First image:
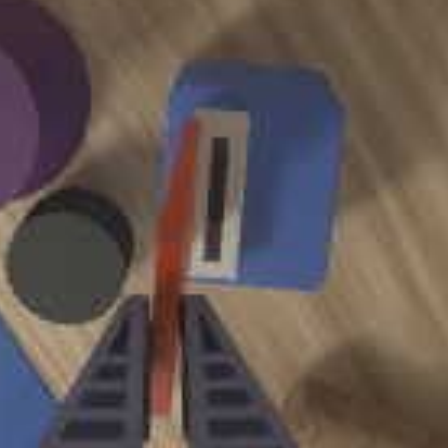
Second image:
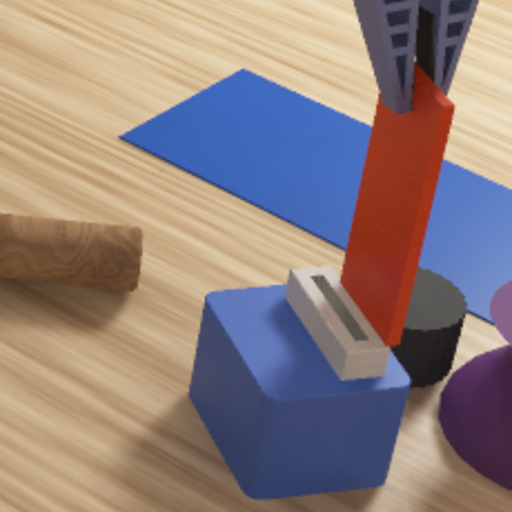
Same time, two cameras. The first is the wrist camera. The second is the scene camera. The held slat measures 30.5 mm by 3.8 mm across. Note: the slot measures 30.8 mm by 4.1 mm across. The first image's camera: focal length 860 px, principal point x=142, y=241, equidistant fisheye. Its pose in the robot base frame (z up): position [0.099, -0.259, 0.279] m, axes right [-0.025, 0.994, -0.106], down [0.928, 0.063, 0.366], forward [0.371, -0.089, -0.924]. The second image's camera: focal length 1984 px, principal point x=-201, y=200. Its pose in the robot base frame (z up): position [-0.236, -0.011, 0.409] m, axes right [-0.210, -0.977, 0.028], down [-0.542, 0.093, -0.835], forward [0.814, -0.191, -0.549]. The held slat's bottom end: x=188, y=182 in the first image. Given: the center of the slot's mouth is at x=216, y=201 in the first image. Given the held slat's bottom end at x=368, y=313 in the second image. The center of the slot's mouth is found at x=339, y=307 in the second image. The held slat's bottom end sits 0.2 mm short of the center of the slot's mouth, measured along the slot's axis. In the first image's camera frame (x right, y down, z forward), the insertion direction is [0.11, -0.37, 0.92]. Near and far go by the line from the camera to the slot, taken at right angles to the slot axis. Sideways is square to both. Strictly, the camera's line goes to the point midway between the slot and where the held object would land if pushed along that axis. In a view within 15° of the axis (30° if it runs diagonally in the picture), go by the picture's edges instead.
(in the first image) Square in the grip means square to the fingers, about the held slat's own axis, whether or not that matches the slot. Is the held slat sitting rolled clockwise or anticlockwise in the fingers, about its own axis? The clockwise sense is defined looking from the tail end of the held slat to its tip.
clockwise
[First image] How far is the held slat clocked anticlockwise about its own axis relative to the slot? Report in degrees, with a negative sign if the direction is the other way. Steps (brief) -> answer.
Across its tip, its midline runs from x=180, y=181 to x=196, y=182
Matched to the slot, that would run from x=180, y=181 to x=196, y=182
So it's rolled about 0°
Answer: 0
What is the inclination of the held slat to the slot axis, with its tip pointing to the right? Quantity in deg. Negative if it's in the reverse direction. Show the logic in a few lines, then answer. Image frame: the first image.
Tip at x=188, y=182
50 mm back along its center line: x=174, y=267
If it were straight, that would be at x=172, y=266
The difference has a component of 1.8 px to the right
At about 5.55 px/mm, that's 1.8 / 5.55 = 0.3 mm
Its tail end leans asin(0.3 / 50) = 0° that way
Answer: 0
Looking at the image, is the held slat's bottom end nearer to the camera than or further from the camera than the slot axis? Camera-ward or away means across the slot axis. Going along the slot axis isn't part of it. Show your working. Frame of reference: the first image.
The first image: tip at x=188, y=182, slot at x=216, y=201
The second image: tip at x=368, y=313, slot at x=339, y=307
Let g be the gap along the axis, d the offset away from the first image's camera, and s the offset to the right in the first image
s ≈ -7.1 mm
In the first image it looks -3.9 mm out along the axis: 0.32 g + 0.94 d + 0.05 s = -3.9
In the second image it looks 0.1 mm out along the axis: 0.83 g + 0.5 d - 0.26 s = 0.1
Solving: g = 0.2 mm, d = -3.8 mm
Answer: nearer
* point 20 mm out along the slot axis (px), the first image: x=213, y=231
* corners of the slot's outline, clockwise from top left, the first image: x=212, y=137, x=229, y=138, x=219, y=262, x=203, y=261
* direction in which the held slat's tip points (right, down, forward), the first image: [0.10, -0.37, 0.92]
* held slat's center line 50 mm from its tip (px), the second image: x=402, y=160
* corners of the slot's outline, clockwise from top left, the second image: x=309, y=276, x=323, y=274, x=369, y=339, x=355, y=341
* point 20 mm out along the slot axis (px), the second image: x=352, y=248
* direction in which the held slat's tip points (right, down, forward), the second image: [-0.02, 0.84, 0.55]
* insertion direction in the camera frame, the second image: [-0.03, 0.84, 0.55]
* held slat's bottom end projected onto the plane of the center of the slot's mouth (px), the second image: x=368, y=313
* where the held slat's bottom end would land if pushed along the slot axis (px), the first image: x=188, y=181
